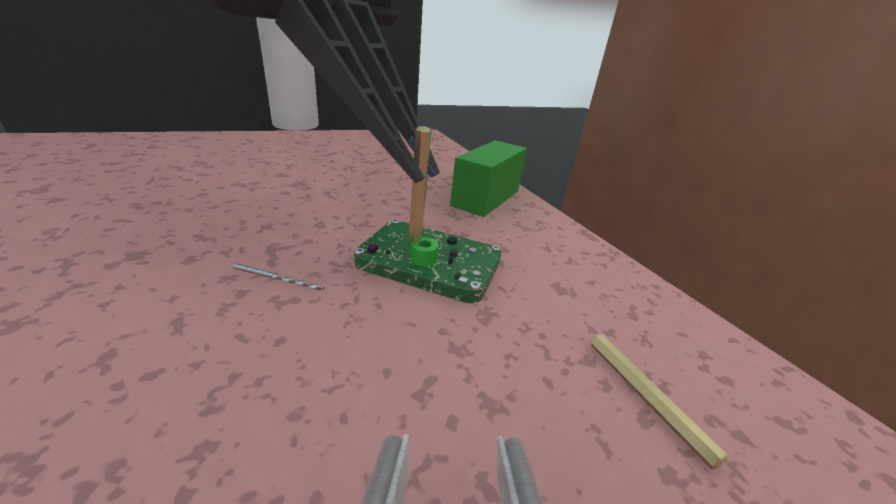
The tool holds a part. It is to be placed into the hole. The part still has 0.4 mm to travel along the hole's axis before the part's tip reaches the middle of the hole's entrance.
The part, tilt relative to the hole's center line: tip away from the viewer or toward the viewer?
Away

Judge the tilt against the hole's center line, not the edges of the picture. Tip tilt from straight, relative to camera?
3° away from the camera.

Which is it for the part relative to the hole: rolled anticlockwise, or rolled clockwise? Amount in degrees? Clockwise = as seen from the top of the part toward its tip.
Hard to tell from this view: probably between 49° clockwise and 16° clockwise. I'd look again from closer, or from another side.

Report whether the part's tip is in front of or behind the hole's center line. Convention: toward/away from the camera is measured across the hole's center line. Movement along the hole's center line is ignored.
Behind

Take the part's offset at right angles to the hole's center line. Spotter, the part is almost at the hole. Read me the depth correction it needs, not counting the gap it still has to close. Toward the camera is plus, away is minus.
+2 mm

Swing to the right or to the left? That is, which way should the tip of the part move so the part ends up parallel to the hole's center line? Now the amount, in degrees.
Right, 1°

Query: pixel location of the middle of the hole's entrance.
(425, 243)

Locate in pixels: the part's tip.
(415, 240)

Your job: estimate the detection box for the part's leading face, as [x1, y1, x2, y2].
[409, 237, 420, 243]

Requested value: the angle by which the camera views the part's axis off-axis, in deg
57°

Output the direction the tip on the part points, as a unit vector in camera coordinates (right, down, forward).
[-0.11, 0.82, 0.56]

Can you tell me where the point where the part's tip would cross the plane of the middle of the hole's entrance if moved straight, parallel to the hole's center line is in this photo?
(415, 241)

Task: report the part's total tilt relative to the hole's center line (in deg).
3°
